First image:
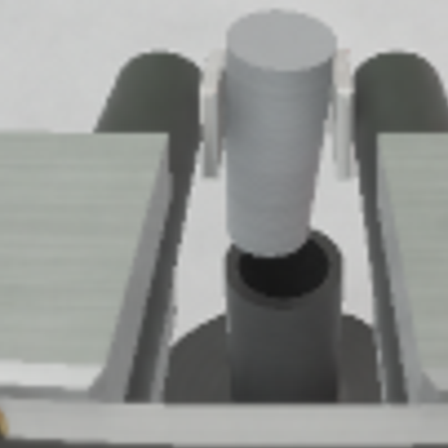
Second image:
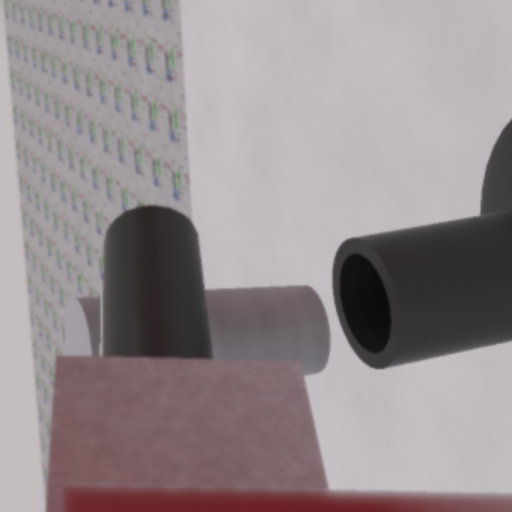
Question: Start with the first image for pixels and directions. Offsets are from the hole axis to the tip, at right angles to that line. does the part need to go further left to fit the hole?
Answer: no

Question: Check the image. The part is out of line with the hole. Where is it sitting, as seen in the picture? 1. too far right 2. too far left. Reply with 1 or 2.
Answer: 2

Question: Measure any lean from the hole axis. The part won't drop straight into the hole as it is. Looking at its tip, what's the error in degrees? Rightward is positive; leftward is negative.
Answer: -4°

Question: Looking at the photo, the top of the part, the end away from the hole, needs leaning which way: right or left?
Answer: left

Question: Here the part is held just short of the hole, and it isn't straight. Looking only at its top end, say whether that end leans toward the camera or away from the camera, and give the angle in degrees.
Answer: Away from the camera, 2°

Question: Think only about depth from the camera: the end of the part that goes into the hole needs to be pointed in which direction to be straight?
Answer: Away from the camera
